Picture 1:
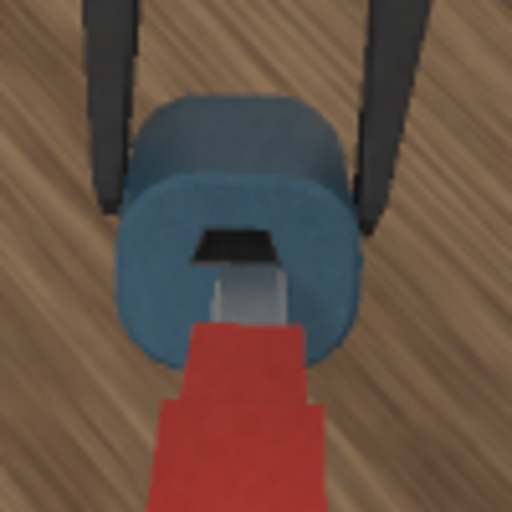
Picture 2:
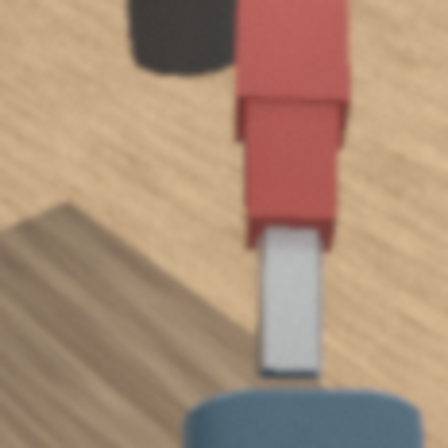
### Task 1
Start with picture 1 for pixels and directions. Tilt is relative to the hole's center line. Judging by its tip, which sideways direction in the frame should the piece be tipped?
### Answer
Left
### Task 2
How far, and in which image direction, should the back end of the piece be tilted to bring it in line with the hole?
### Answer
2° to the right
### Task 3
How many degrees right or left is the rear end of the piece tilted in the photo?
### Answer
2° left.
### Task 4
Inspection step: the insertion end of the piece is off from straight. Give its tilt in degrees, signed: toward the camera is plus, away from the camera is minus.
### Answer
6°
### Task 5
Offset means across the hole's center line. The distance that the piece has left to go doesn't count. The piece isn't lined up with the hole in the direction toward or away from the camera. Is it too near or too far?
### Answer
Too far
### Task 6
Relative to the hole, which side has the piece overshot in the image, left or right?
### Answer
Right
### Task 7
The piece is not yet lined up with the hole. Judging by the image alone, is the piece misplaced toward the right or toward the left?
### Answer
Toward the right
